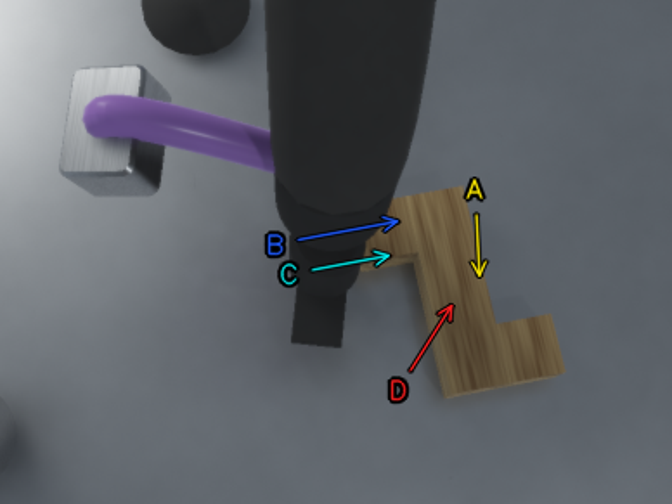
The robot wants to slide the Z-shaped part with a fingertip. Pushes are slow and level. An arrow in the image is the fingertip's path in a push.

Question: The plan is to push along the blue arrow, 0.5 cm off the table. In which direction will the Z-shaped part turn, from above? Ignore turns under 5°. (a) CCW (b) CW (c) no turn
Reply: b
